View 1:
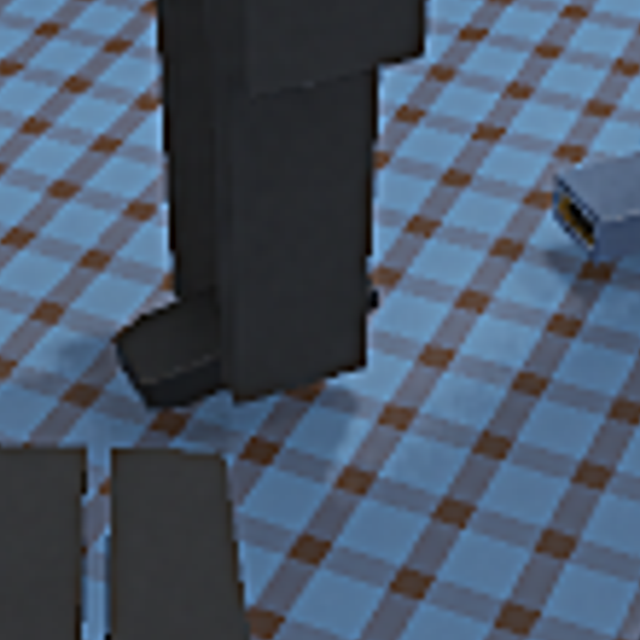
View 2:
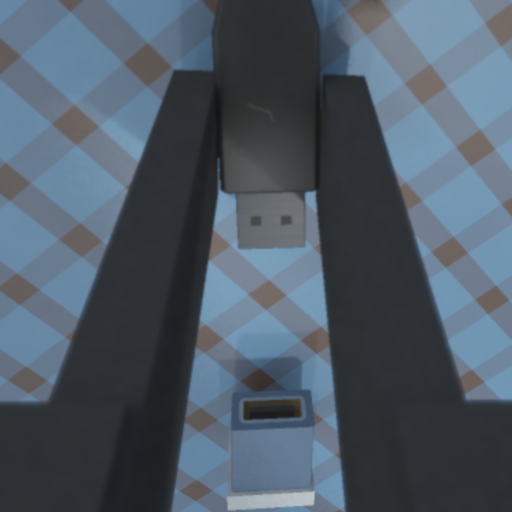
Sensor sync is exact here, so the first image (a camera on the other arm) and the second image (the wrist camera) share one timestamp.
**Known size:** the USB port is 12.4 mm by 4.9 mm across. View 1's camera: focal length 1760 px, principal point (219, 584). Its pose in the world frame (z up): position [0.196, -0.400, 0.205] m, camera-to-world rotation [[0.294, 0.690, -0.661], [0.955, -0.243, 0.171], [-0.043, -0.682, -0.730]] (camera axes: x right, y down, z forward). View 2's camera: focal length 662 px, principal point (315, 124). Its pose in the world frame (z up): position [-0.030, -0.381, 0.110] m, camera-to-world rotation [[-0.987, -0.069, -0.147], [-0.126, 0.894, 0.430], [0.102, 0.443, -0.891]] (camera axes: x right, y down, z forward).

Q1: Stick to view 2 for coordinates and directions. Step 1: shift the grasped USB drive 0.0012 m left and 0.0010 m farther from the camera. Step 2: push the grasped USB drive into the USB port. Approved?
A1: No. That move goes the wrong way. Swing the grasped USB drive's back end 3° right and 6° closer to the camera, pivoting on its tip. Roll it 3° counterclockwise, as seen from its back end. Shift the grasped USB drive 0.0012 m right and 0.0010 m farther from the camera. Then push it straight in.
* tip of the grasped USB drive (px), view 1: (363, 278)
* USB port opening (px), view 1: (576, 218)
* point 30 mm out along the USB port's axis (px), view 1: (429, 259)
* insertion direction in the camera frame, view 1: [0.93, -0.29, 0.22]
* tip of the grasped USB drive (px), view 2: (272, 242)
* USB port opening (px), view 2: (272, 409)
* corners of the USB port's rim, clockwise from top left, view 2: (243, 401), (300, 398), (302, 417), (243, 420)
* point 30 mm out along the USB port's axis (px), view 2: (276, 298)
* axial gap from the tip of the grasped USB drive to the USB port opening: 0.0436 m
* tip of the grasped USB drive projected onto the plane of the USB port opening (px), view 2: (266, 413)
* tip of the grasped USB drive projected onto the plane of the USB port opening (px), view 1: (580, 218)
